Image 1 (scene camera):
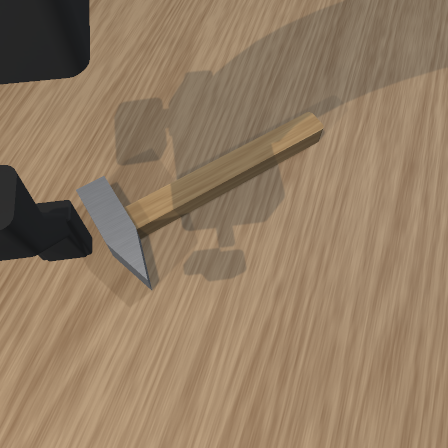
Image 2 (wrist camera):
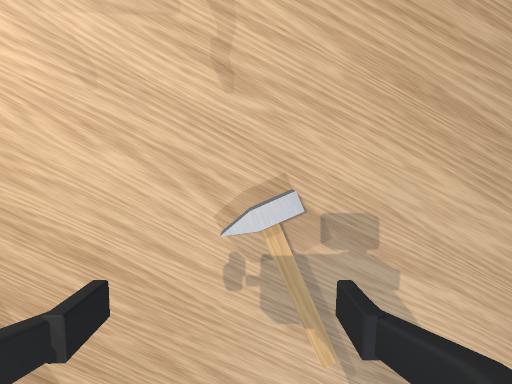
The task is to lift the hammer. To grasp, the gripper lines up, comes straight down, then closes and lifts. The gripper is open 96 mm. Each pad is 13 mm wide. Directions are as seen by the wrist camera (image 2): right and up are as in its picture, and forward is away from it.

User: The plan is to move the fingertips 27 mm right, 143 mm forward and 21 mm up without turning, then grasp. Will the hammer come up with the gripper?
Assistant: Yes

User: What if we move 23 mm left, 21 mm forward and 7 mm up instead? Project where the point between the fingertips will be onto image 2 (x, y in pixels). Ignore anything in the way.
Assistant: (184, 266)

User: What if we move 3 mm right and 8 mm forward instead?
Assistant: (233, 290)

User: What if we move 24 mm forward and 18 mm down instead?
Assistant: (230, 312)

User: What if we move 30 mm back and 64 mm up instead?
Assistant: (211, 131)

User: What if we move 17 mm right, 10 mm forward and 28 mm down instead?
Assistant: (262, 349)

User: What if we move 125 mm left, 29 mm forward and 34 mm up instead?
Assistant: (1, 213)

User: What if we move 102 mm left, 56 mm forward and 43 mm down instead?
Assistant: (80, 326)
